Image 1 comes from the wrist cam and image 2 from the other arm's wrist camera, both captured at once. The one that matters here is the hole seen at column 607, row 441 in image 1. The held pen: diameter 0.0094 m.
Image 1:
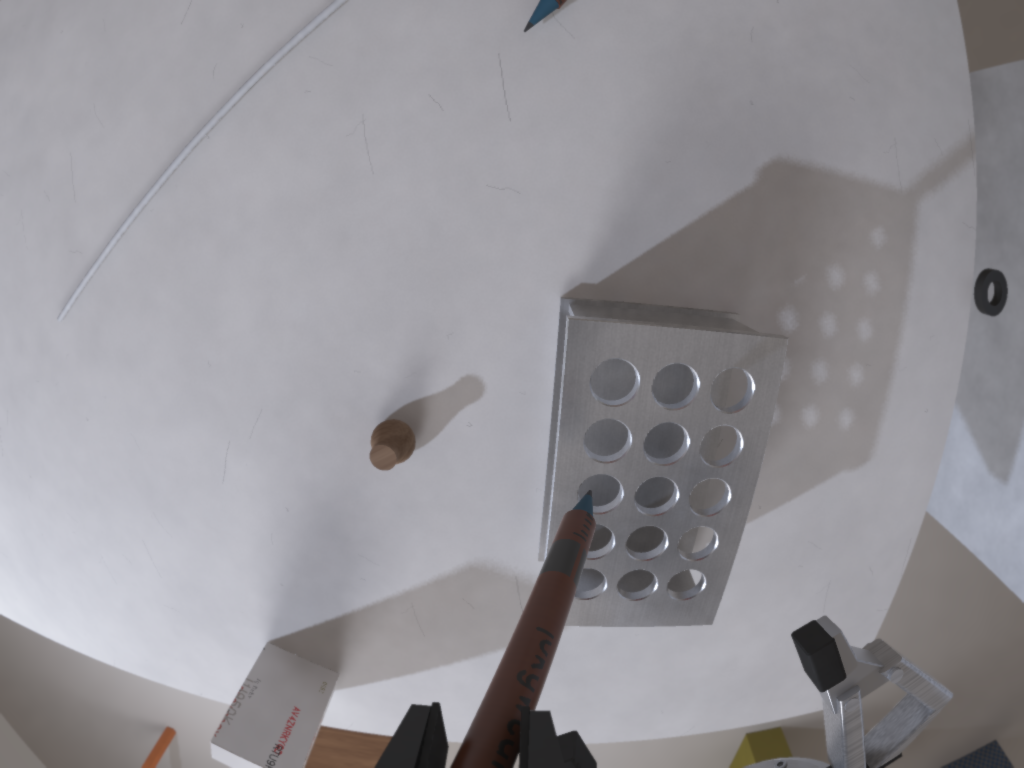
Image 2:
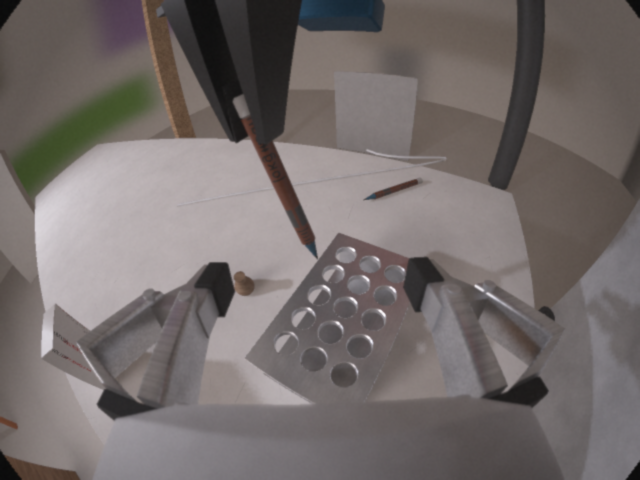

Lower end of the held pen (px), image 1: (590, 491)
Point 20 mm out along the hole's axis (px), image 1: (616, 468)
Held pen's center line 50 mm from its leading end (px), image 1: (549, 604)
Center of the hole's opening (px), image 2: (333, 273)
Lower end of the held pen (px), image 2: (317, 259)
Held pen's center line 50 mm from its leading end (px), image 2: (287, 196)
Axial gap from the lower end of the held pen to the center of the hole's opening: 21.2 mm
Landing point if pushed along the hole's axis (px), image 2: (319, 277)
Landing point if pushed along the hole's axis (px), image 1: (584, 460)

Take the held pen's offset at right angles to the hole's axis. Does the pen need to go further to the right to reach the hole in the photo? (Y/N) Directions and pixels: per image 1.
Y

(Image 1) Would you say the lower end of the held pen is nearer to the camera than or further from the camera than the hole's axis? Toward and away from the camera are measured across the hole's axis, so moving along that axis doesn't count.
Further

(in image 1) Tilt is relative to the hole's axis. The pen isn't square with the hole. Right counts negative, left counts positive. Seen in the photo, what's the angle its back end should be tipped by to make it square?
-15°

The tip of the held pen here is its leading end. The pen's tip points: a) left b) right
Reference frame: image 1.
b
